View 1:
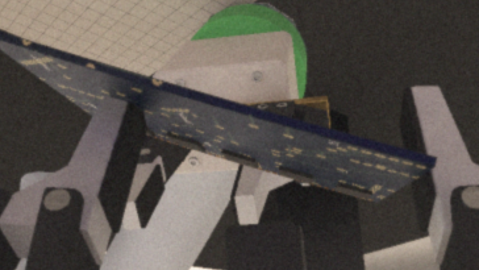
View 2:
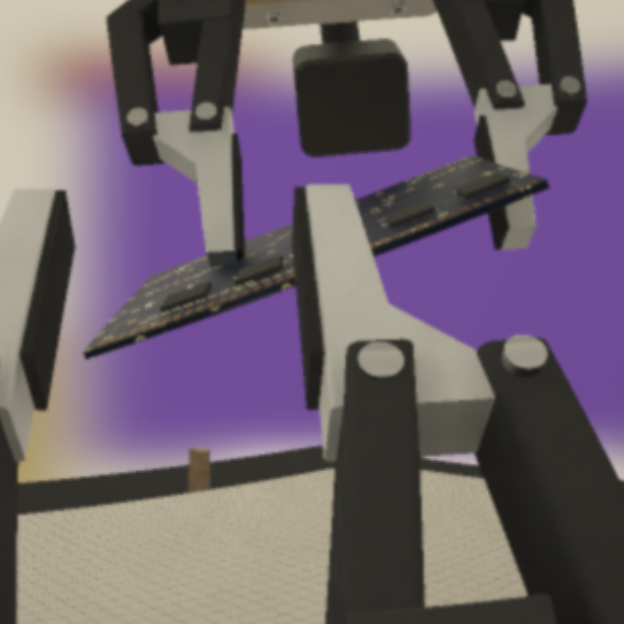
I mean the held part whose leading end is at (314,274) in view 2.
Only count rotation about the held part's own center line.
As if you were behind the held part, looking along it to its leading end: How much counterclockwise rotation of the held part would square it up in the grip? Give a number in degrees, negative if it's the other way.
16.7

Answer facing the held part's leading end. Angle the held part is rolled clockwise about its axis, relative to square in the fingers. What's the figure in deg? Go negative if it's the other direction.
-16.7

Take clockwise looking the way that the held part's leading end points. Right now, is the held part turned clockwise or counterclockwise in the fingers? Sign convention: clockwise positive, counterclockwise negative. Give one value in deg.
16.7

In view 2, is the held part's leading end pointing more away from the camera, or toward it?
Toward

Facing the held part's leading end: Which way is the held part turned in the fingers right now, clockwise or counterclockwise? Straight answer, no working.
Counterclockwise
